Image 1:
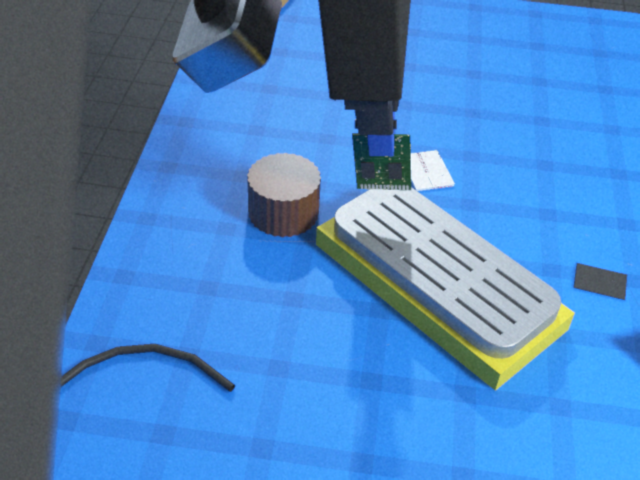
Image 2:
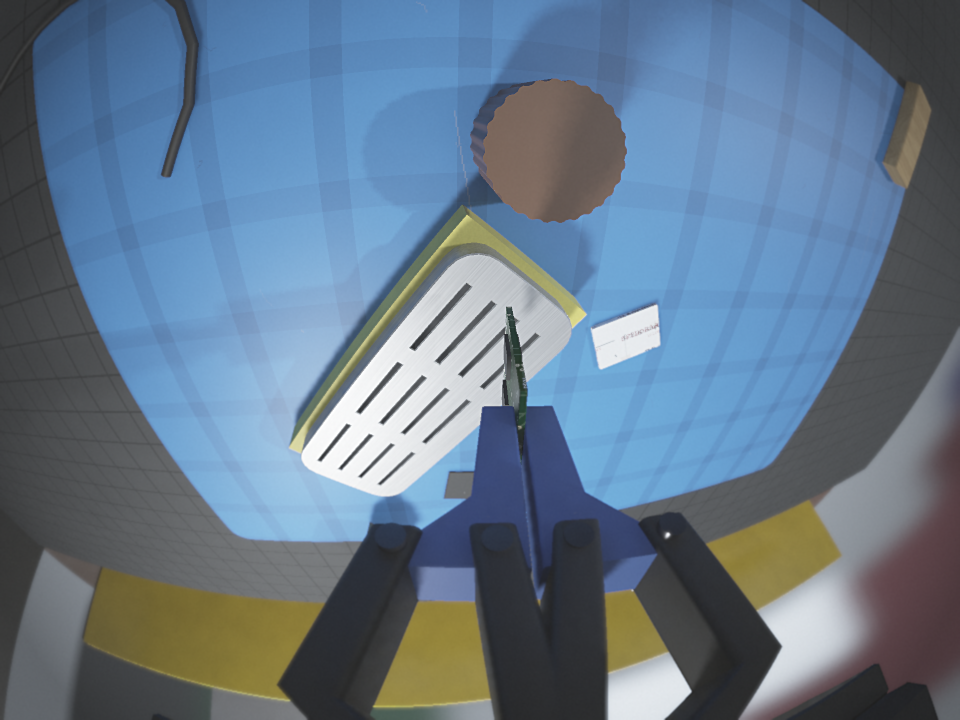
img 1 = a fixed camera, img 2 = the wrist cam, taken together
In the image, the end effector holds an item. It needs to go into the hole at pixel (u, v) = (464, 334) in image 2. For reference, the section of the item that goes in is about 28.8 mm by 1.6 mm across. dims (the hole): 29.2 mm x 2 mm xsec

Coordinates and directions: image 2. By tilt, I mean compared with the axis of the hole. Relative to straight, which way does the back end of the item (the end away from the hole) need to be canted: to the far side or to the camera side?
Far side

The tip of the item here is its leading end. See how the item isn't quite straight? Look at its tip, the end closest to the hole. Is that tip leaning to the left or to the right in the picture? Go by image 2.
Right

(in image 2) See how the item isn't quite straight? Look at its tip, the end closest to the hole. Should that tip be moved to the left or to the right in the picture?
Left

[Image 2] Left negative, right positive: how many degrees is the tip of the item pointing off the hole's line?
6°

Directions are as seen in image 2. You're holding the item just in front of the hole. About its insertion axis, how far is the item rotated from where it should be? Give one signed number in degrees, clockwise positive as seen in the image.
-41°

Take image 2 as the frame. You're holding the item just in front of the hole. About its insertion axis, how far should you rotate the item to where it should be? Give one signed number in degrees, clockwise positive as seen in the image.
+41°

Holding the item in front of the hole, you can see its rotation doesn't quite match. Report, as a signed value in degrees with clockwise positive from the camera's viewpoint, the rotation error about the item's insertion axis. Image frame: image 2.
-41 degrees

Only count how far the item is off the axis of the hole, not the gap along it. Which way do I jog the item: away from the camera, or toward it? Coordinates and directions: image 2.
away

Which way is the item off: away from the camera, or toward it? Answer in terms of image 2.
toward

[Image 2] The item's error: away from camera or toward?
Toward the camera.

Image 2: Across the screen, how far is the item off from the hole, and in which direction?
11.4 mm to the right

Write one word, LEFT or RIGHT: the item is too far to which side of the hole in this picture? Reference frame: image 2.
RIGHT
